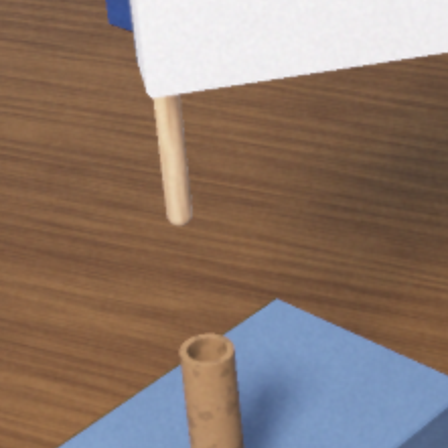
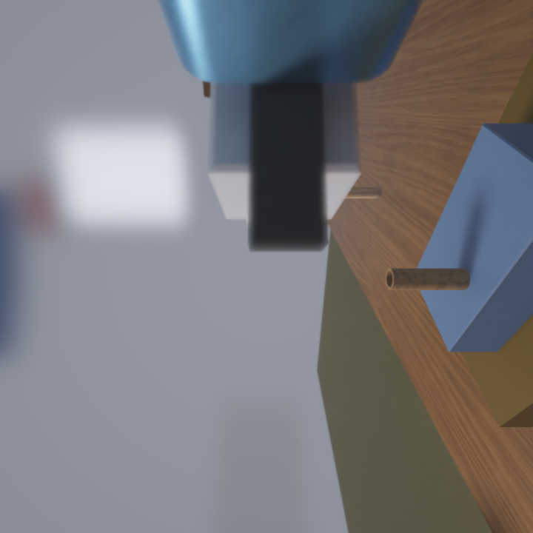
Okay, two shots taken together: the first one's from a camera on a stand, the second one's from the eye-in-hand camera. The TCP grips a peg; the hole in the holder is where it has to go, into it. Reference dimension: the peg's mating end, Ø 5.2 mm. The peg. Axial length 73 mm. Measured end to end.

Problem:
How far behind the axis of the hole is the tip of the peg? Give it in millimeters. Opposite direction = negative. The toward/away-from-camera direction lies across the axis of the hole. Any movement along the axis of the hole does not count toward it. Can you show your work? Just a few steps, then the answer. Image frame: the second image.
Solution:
The second image: tip at (381, 192), hole at (389, 279)
The first image: tip at (180, 224), hole at (206, 349)
Let g be the gap along the axis, d the offset away from the second image's camera, and s the offset downward in the second image
s ≈ -39.7 mm
In the second image it looks 3.0 mm out along the axis: 0.93 g + 0.36 d + 0.05 s = 3.0
In the first image it looks -2.5 mm across the axis (right is positive): -0.99 d - 0.16 s = -2.5
Solving: g = 1.9 mm, d = 8.9 mm
Answer: 8.9
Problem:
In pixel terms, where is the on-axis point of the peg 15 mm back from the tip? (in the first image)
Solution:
(173, 158)
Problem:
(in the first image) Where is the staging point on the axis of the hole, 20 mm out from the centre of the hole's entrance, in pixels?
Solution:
(196, 255)
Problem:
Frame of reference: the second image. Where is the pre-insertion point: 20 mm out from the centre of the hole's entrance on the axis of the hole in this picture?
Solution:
(345, 279)
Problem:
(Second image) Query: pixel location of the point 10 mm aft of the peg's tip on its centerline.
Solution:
(360, 192)
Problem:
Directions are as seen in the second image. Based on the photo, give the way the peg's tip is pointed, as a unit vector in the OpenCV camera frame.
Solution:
[1.00, 0.00, 0.00]
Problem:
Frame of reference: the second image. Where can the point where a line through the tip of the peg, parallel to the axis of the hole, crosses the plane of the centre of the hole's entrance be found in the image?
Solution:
(385, 192)
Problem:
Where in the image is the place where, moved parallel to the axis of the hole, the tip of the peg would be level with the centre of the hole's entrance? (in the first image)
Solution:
(181, 232)
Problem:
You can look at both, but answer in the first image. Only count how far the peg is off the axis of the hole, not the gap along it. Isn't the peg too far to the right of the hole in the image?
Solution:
No
